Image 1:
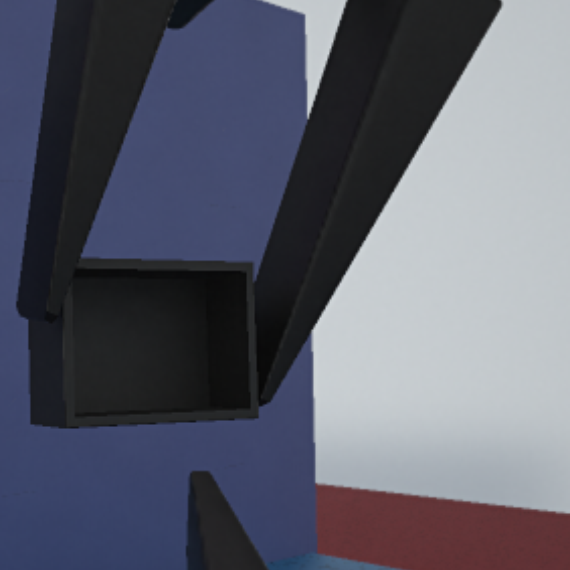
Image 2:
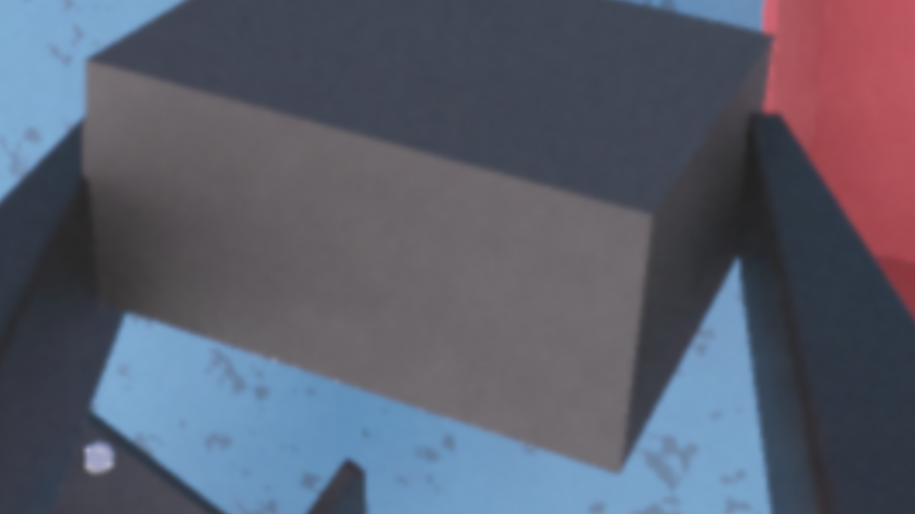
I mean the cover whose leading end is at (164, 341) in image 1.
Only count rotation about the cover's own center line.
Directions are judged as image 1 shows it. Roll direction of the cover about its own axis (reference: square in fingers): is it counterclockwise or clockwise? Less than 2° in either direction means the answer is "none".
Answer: counterclockwise
